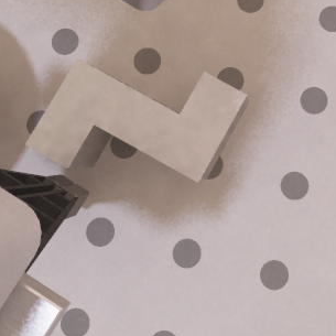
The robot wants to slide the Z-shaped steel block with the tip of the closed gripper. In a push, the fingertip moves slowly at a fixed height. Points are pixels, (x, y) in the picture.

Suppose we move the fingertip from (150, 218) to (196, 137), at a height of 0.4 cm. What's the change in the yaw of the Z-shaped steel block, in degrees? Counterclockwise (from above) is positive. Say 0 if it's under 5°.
26
